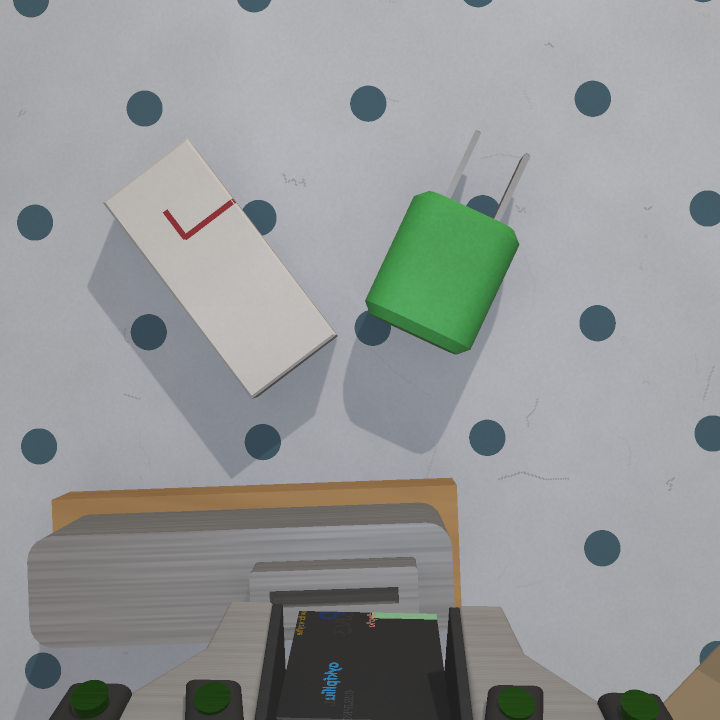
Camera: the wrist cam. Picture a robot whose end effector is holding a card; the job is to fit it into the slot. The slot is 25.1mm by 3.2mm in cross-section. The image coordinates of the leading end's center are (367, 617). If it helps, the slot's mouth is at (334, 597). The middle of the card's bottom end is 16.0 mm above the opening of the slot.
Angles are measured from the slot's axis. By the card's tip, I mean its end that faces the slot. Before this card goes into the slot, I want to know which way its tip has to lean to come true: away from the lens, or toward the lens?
Away from the lens

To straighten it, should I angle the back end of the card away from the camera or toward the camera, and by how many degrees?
Toward the camera, 9 degrees
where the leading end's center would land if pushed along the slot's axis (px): (367, 591)
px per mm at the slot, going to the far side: 5.1

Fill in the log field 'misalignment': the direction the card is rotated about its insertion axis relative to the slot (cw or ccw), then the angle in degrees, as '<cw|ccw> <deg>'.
cw 3

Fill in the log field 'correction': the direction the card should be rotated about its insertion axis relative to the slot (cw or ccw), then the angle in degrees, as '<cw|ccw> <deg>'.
ccw 3
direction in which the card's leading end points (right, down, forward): [0.02, -0.15, 0.99]
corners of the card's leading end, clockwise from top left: (299, 610), (436, 613), (436, 624), (299, 621)

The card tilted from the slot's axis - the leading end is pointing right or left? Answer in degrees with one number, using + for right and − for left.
0
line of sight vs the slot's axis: 17°
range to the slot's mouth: 16.7 cm
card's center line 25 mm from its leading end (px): (364, 698)

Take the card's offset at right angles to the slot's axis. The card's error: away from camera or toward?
Toward the camera.

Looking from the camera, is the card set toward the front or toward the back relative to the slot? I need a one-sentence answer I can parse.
It is set toward the front.
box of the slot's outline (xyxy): [269, 586, 399, 608]
